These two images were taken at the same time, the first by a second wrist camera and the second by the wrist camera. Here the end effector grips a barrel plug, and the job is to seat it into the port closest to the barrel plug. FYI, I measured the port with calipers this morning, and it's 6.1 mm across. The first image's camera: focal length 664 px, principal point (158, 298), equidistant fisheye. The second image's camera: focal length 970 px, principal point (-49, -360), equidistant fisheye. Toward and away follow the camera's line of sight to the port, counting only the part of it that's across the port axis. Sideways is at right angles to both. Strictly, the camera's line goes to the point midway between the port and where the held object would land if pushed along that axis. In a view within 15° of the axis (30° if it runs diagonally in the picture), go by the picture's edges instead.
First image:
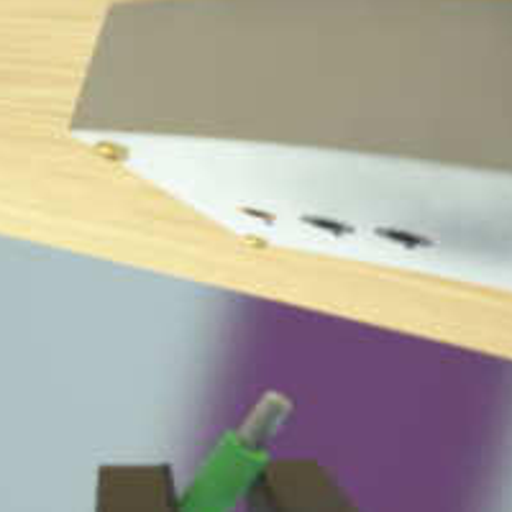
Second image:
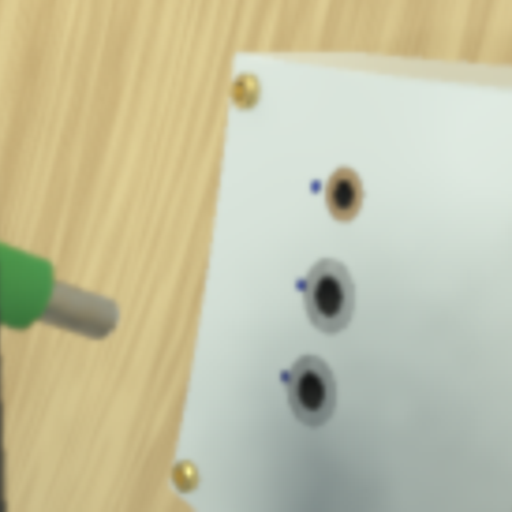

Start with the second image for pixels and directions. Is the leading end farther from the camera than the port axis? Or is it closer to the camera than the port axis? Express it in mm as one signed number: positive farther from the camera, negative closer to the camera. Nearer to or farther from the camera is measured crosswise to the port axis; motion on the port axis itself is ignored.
0.1
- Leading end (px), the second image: (109, 321)
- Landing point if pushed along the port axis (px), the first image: (325, 224)
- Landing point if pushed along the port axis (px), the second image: (328, 291)
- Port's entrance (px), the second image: (328, 296)
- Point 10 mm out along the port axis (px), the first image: (314, 277)
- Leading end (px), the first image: (281, 397)
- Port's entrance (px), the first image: (327, 224)
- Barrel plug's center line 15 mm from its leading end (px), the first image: (235, 462)
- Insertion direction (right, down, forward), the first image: [0.26, -0.96, 0.04]
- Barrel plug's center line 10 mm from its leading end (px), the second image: (38, 297)
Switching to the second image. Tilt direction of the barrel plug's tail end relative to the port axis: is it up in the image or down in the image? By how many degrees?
20° up
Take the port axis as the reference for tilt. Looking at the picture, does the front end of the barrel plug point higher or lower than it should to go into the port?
lower
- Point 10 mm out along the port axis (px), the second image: (268, 306)
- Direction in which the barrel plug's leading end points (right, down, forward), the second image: [0.85, 0.52, 0.09]
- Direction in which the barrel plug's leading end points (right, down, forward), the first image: [0.52, -0.83, -0.19]
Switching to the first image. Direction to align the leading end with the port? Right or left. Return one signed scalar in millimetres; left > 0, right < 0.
-0.4
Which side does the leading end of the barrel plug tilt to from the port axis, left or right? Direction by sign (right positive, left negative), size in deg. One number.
19
